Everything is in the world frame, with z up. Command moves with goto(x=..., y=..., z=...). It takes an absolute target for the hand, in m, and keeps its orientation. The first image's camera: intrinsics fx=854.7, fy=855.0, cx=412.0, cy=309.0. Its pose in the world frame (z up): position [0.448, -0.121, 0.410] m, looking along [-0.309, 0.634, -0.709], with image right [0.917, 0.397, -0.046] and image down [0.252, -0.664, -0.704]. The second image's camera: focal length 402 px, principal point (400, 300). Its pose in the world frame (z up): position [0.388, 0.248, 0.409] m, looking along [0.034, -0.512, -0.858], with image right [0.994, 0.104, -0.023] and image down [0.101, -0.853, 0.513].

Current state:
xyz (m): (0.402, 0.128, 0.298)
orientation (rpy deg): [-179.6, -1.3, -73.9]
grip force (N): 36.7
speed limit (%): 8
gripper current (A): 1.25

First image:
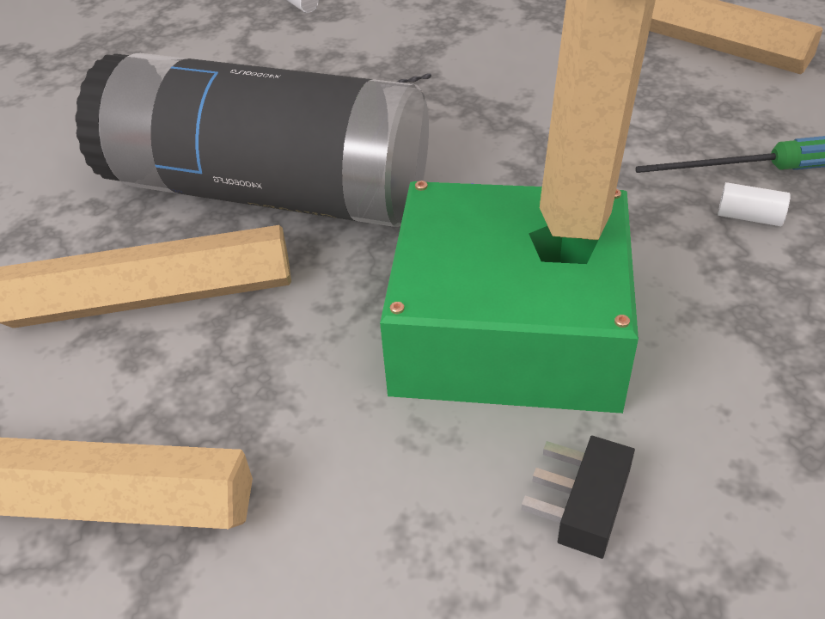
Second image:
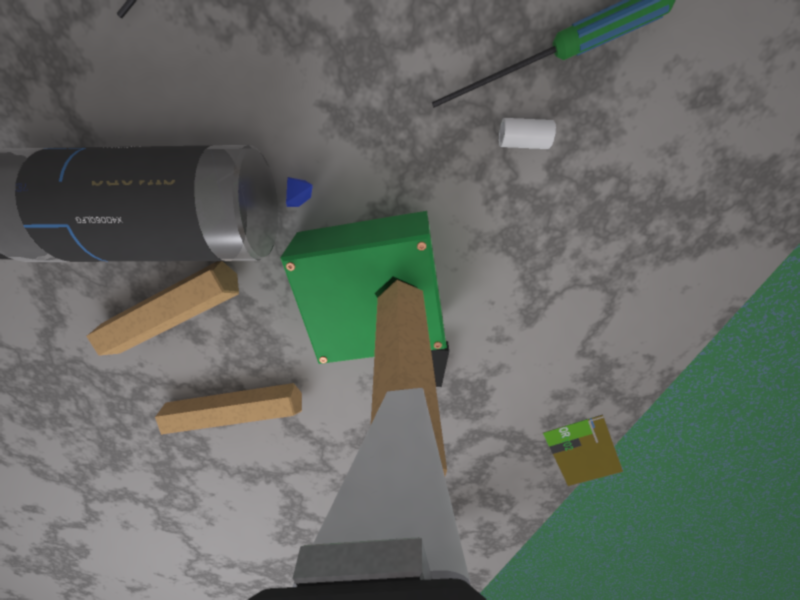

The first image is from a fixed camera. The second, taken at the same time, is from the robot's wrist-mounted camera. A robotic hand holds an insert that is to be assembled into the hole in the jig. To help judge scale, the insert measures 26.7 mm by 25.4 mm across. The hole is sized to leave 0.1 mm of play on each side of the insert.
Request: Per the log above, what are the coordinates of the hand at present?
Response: (0.402, 0.128, 0.298)
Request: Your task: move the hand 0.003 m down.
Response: goto(x=0.402, y=0.128, z=0.295)
